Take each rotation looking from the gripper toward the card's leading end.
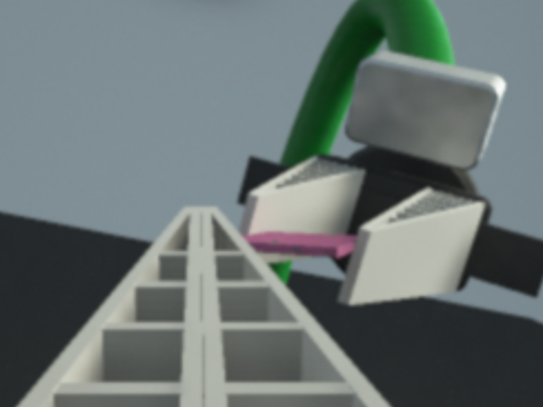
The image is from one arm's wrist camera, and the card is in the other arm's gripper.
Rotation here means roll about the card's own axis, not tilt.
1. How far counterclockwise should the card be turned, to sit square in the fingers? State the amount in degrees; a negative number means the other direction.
14
